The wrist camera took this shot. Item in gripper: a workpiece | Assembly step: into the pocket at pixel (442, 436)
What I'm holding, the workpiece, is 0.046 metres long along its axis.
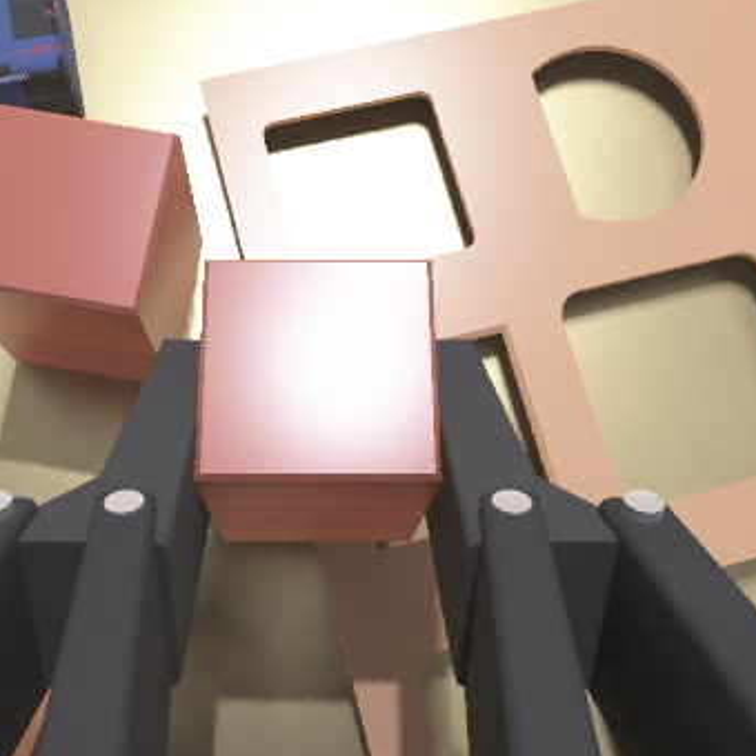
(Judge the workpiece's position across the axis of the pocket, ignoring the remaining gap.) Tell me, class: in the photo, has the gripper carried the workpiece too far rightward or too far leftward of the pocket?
It has carried it too far leftward.

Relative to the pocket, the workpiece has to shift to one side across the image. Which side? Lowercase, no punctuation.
right

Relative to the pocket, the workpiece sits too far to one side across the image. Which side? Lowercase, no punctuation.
left

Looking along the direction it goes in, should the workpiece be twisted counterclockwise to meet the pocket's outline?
Yes.

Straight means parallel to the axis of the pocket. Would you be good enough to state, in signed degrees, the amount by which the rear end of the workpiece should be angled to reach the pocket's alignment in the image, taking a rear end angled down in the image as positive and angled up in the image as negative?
+4.7°

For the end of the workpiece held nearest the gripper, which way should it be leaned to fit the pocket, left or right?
right

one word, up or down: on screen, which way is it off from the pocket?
down
